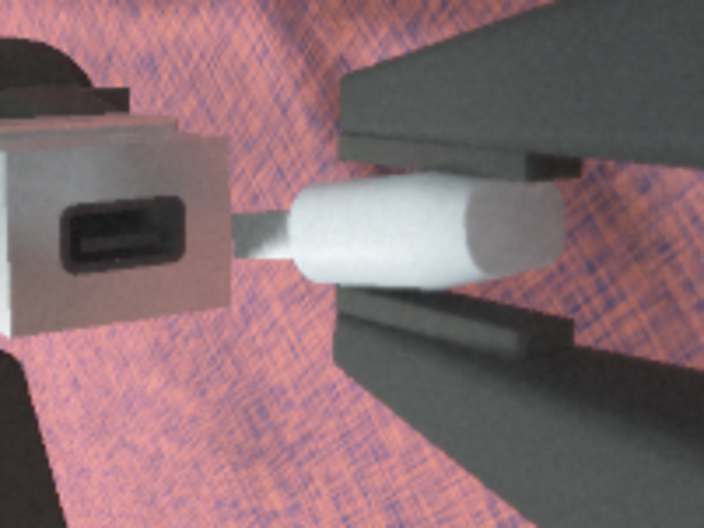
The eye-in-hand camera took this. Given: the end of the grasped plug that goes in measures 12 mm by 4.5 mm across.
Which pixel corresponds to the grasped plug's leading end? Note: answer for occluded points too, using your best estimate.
(281, 231)
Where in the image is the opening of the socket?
(124, 234)
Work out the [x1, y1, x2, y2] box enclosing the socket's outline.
[69, 205, 176, 264]
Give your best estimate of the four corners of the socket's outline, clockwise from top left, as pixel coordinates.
(69, 215), (176, 205), (176, 252), (70, 264)
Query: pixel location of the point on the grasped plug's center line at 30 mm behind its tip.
(479, 226)
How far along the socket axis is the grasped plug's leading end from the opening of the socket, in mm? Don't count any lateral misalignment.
12 mm
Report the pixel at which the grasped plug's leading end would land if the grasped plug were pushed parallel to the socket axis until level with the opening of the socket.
(219, 217)
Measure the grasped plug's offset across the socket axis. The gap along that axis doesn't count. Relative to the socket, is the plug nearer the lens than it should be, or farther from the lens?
Farther
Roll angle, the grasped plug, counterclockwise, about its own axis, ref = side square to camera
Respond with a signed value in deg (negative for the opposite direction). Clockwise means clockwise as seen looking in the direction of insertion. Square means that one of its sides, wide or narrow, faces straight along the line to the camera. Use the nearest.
3
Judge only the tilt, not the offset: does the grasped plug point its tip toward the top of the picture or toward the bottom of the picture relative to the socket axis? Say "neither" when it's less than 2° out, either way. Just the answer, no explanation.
down
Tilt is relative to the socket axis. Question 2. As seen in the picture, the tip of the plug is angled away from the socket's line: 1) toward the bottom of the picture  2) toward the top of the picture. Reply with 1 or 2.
1
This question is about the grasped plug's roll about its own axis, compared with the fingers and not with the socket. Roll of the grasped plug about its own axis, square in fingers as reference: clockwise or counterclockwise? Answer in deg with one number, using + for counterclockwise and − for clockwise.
0
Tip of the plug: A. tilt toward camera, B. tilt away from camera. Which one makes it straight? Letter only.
A
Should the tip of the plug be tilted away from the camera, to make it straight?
No
